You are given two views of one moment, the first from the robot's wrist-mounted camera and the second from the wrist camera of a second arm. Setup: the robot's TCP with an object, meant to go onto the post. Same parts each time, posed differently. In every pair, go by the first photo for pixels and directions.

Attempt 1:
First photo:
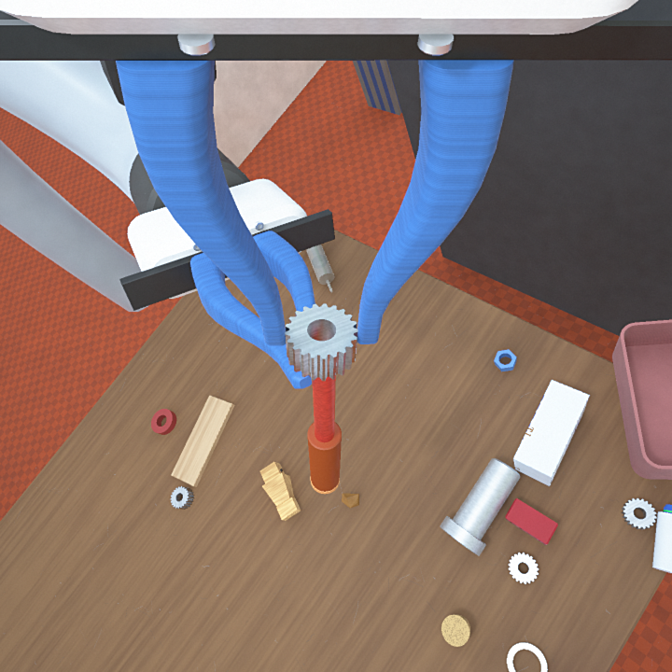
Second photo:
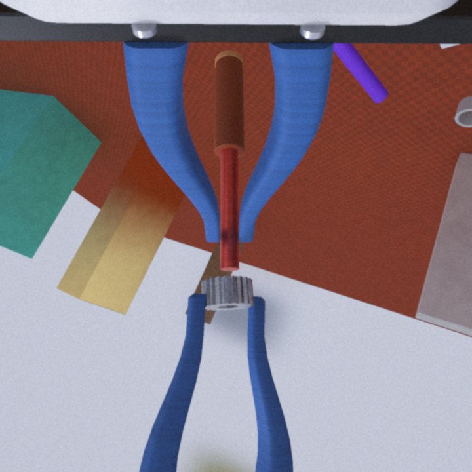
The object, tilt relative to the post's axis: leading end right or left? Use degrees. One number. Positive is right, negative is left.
-1
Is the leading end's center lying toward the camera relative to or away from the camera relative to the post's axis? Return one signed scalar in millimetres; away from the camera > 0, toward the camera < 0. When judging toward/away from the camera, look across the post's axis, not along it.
-1.7
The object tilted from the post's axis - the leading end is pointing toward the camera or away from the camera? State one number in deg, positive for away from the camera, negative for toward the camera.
-4
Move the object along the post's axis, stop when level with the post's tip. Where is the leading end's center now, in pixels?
x=321, y=361
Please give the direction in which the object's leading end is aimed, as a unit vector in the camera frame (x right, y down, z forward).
[-0.03, 0.65, 0.76]

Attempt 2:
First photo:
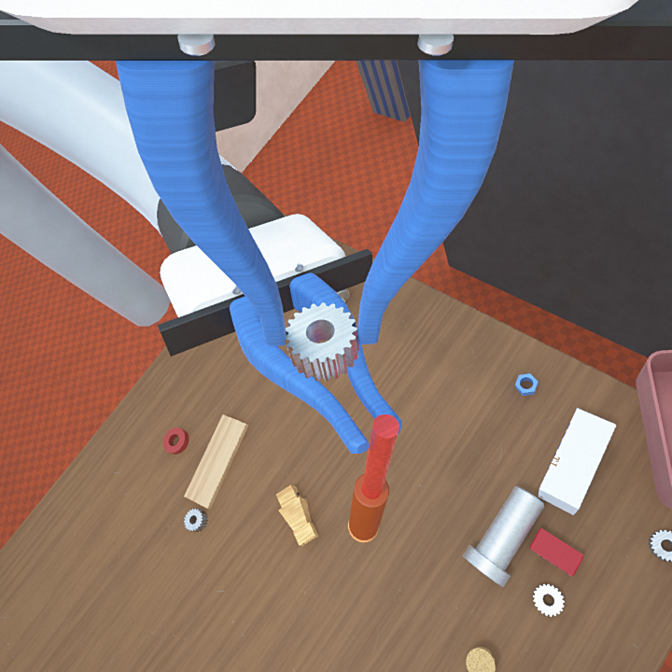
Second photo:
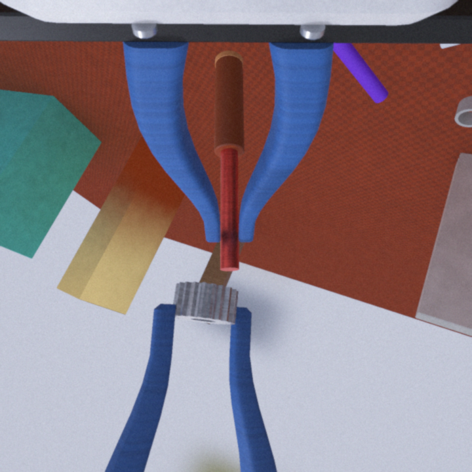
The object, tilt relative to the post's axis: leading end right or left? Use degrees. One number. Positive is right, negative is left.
7
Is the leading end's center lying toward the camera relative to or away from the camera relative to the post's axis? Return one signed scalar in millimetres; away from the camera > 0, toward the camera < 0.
19.5
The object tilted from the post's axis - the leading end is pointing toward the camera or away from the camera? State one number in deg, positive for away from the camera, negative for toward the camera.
2
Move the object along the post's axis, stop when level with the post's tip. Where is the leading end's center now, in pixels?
x=324, y=371
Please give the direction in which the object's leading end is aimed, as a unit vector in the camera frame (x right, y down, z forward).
[0.10, 0.58, 0.81]

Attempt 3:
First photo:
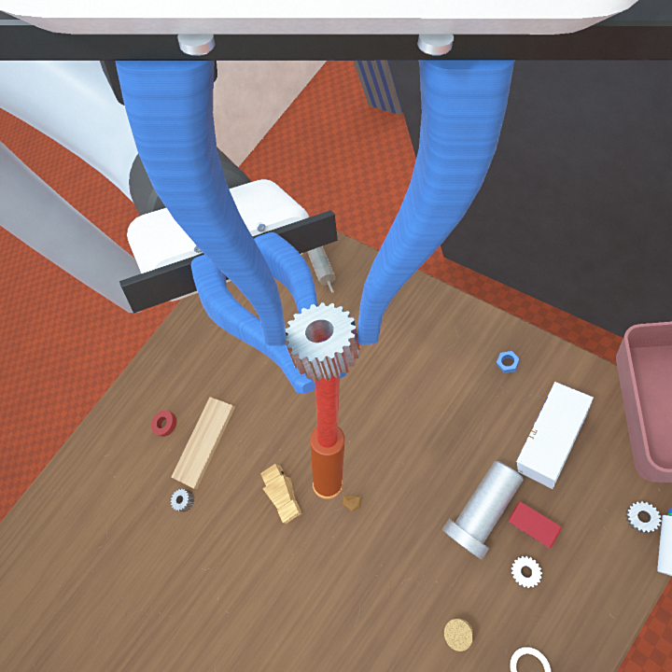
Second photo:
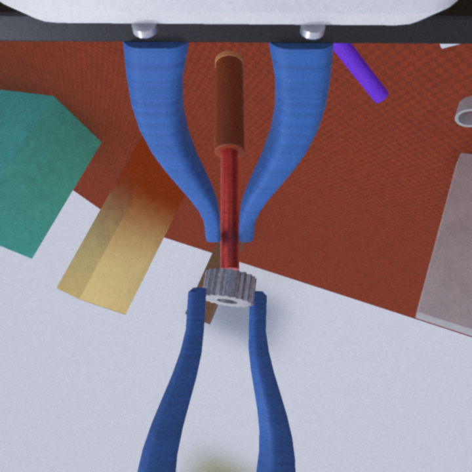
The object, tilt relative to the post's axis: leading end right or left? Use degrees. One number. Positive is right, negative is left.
10
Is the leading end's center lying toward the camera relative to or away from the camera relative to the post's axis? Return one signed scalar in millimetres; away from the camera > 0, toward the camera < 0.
2.1
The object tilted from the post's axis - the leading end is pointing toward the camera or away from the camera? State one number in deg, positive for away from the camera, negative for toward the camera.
0
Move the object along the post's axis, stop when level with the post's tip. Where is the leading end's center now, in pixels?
x=326, y=357
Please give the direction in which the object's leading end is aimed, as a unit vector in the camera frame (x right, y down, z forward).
[0.16, 0.59, 0.79]

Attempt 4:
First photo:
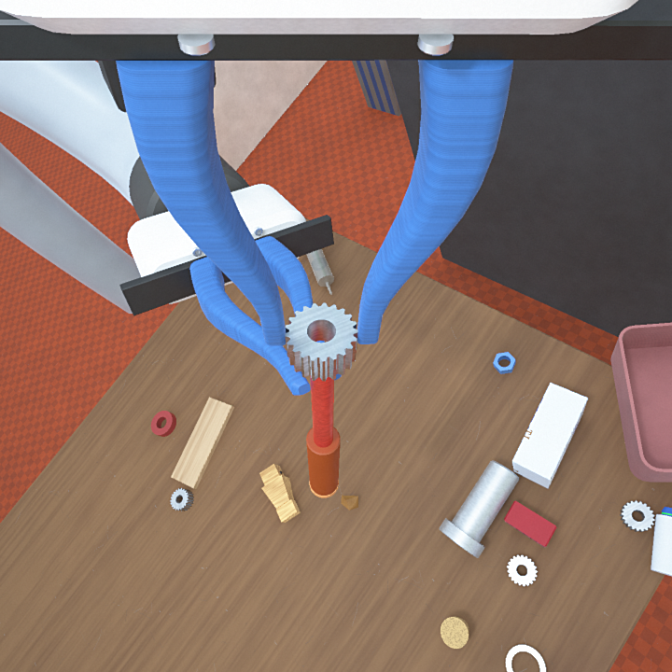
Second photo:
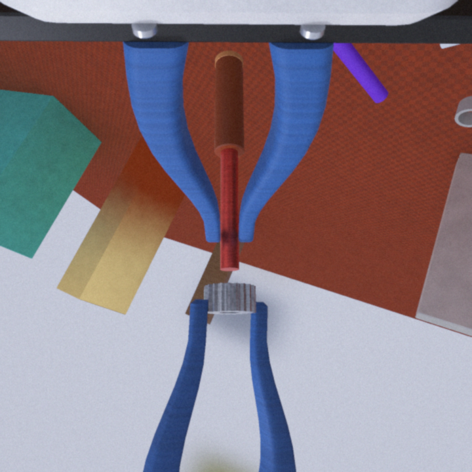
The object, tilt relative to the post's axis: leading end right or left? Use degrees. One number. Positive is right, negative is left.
0
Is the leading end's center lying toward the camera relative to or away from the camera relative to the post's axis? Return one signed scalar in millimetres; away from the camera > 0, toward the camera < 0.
0.0
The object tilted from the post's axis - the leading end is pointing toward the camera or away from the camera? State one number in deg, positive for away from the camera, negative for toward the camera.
0
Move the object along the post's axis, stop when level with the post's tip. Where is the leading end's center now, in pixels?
x=322, y=364
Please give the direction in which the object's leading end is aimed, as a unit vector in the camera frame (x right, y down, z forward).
[-0.01, 0.60, 0.80]

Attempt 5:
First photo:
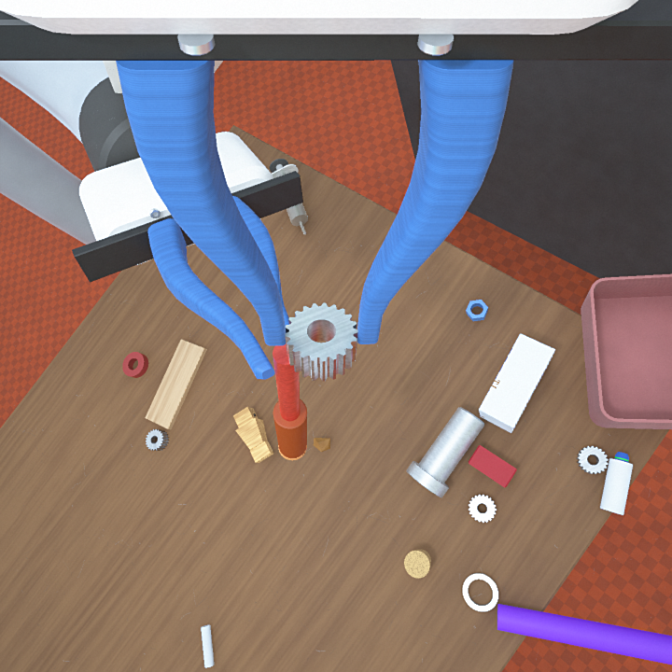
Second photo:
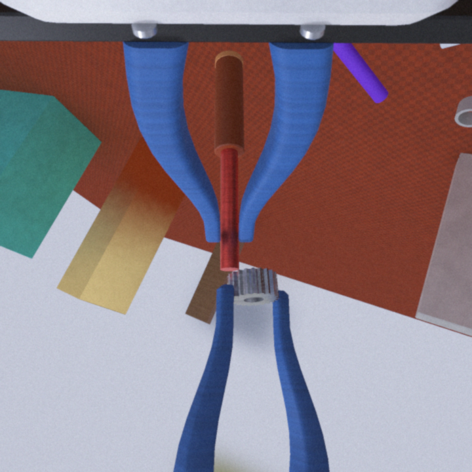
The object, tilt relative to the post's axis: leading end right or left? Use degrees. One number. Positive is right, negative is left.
2
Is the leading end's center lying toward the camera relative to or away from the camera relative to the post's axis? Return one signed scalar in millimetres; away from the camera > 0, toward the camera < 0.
-0.6
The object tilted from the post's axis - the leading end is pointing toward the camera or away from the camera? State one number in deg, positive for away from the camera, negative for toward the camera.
-9
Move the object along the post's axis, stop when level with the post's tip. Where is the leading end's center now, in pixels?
x=321, y=354
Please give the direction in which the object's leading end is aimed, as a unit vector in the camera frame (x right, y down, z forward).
[-0.01, 0.60, 0.80]

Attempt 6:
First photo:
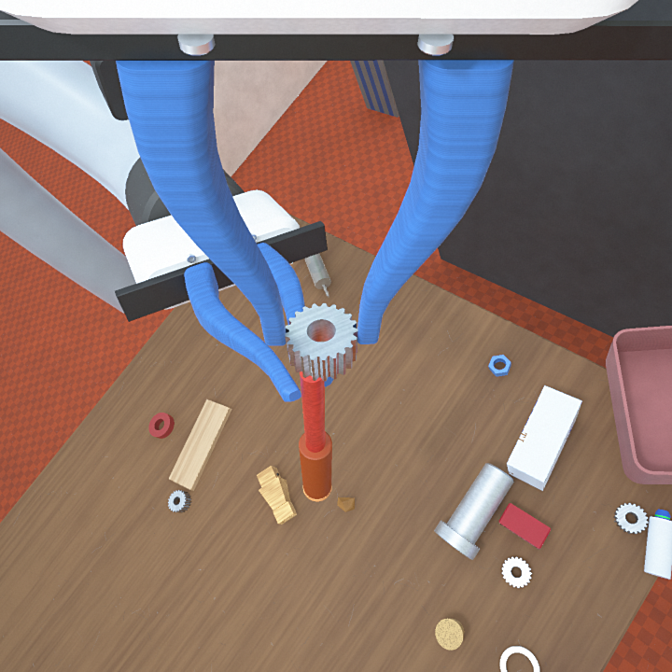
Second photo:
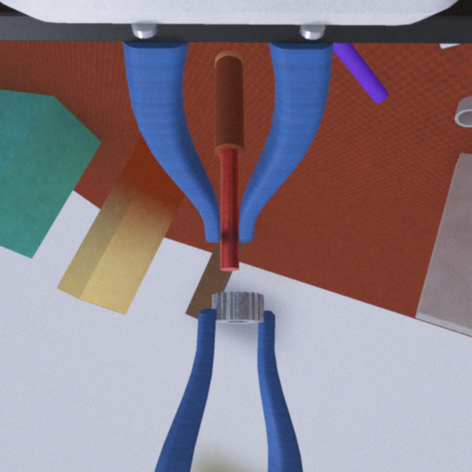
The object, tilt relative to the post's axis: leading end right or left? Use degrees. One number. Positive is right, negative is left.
2
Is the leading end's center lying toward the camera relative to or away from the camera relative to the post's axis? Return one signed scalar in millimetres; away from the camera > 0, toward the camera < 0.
0.3
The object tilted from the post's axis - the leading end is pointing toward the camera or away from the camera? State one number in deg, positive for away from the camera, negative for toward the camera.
-2
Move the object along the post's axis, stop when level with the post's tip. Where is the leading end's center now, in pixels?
x=322, y=371
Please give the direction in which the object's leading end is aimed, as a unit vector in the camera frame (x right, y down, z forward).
[0.02, 0.62, 0.79]
